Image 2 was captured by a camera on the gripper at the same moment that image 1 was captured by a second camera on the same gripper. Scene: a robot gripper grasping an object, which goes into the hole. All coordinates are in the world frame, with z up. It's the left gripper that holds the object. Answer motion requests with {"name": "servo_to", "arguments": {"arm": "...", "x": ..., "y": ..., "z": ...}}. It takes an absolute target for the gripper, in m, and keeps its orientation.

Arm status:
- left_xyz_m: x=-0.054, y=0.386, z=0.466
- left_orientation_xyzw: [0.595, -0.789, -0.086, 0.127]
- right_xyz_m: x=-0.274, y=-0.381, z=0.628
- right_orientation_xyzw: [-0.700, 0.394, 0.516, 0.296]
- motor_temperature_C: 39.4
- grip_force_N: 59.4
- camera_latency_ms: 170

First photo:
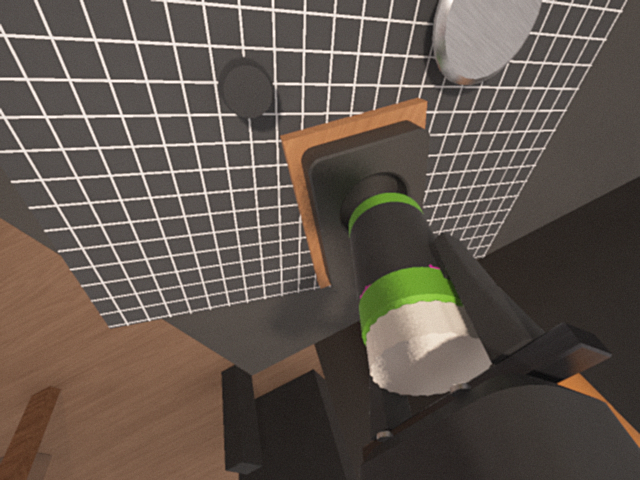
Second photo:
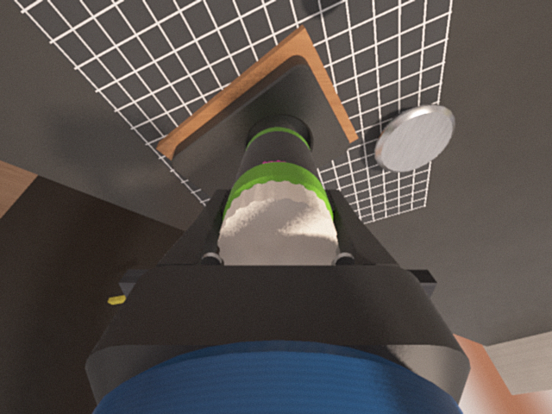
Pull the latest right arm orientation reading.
[-0.700, 0.394, 0.516, 0.296]
